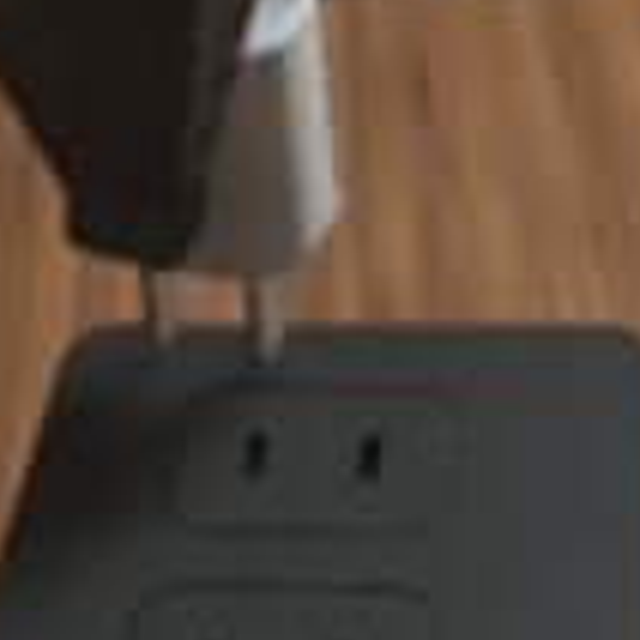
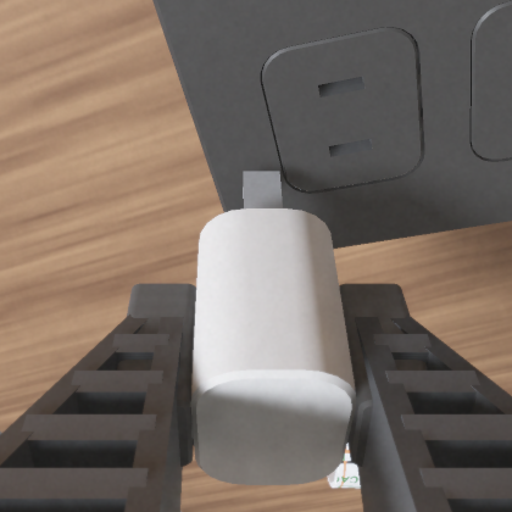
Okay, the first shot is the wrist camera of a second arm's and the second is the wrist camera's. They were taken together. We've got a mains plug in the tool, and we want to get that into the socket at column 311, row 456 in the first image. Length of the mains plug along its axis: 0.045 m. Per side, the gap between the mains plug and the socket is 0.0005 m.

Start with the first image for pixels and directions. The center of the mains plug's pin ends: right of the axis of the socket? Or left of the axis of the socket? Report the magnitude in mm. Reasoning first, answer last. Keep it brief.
Tip at (217, 342), socket at (311, 456)
Gap along the axis ≈ 2.3 mm
Pushed straight in, it lands at (219, 358)
Its miss has a component of 79.3 px left
Scale that way ≈ 8.99 px/mm
Offset = 79.3 / 8.99 = 8.8 mm
Answer: Left, 8.8 mm
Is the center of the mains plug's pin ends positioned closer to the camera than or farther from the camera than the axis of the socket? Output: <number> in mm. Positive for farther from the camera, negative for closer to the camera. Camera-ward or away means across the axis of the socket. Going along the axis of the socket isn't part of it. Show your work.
The first image: tip at (217, 342), socket at (311, 456)
The second image: tip at (260, 200), socket at (346, 118)
Let g be the gap along the axis, d the offset away from the first image's camera, and s the offset to the right in the first image
s ≈ -8.8 mm
In the first image it looks 14.1 mm out along the axis: 0.77 g + 0.64 d + 0.01 s = 14.1
In the second image it looks -17.9 mm across the axis (right is positive): -0.99 d - 0.15 s = -17.9
Solving: g = 2.3 mm, d = 19.4 mm
Answer: 19.4
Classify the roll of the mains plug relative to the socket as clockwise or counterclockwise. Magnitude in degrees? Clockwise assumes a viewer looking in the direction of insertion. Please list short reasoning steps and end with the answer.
Across its tip, its midline runs from (160, 333) to (275, 351)
Matched to the socket, that would run from (156, 341) to (279, 342)
So it's rolled about 13° clockwise
Answer: Clockwise, 13°
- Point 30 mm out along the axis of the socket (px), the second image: (376, 252)
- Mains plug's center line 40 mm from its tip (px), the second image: (270, 403)
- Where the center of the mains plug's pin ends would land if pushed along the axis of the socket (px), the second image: (259, 191)
